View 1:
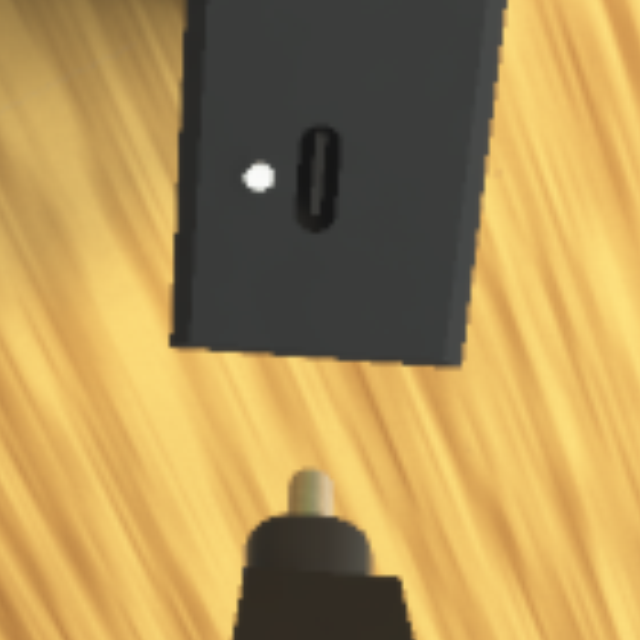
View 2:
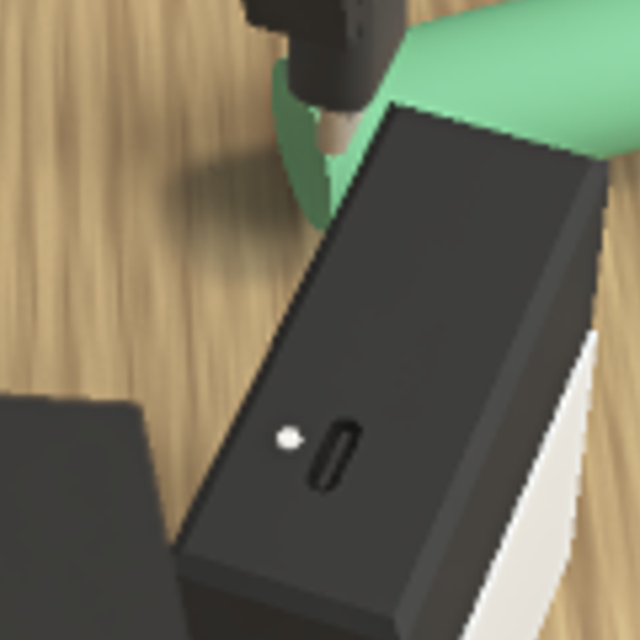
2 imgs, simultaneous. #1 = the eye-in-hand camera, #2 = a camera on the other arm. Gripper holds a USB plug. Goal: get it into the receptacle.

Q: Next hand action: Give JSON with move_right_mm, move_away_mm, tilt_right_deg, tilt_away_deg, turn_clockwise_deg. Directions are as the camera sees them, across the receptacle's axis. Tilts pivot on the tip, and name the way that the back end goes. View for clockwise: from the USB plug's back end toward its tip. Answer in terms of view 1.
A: {"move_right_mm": 0.0, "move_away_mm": 0.1, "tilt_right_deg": 0, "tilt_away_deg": 0, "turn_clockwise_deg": 0}
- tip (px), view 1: (306, 522)
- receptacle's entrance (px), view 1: (317, 179)
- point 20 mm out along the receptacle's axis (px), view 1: (313, 319)
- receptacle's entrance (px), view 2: (334, 454)
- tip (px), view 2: (344, 122)
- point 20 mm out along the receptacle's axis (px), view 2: (338, 312)
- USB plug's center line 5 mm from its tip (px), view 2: (346, 78)
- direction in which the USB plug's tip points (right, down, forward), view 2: [0.03, 0.65, 0.76]
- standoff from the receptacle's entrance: 43.8 mm
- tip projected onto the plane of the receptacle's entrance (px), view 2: (334, 454)
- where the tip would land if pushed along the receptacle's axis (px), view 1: (317, 179)
